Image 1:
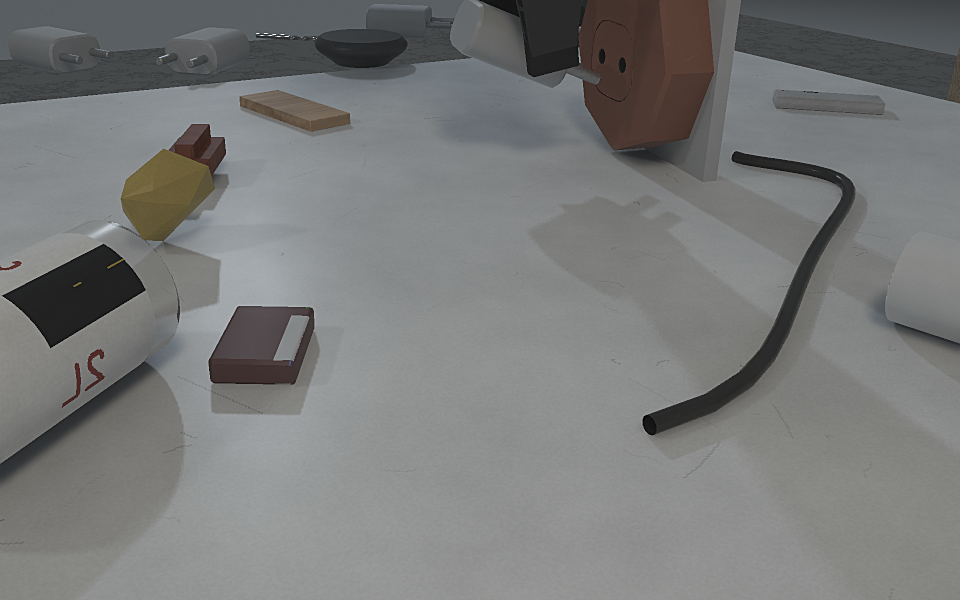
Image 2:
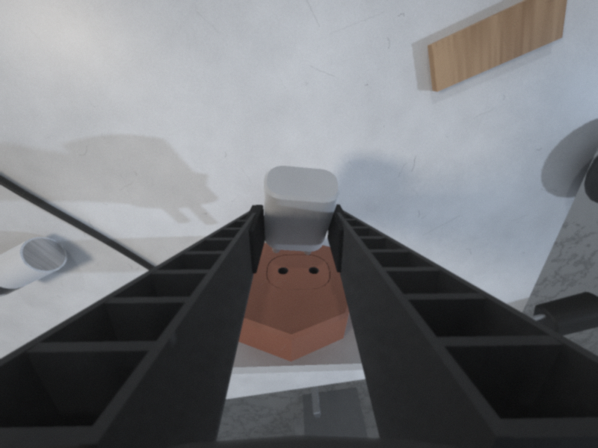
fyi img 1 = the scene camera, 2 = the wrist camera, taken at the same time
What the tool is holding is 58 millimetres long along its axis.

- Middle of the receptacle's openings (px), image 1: (611, 60)
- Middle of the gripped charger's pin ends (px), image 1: (590, 74)
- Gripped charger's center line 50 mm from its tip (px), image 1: (483, 32)
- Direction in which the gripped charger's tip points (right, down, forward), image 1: [0.89, 0.24, 0.40]
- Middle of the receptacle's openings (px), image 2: (298, 270)
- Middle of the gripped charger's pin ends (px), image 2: (291, 251)
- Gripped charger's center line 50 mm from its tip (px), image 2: (300, 195)
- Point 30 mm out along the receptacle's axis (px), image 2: (300, 230)
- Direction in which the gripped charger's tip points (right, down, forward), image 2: [-0.10, 0.59, 0.80]
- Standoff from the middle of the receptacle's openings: 11.7 mm
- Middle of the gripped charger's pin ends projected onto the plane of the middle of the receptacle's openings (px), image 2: (291, 265)
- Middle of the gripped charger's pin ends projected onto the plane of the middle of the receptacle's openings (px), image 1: (615, 73)
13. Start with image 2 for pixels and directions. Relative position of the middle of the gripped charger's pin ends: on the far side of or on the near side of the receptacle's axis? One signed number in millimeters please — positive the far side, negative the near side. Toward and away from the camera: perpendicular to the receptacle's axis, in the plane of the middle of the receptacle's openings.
4.1
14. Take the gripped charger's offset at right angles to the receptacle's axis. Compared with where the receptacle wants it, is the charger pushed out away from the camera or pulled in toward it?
Pushed out
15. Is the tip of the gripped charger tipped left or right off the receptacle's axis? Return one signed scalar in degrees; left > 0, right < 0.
4
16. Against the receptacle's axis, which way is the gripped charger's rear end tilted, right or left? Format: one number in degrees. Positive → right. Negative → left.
4
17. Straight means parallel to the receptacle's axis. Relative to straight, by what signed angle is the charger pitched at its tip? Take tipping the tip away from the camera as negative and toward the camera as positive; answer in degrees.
-21°
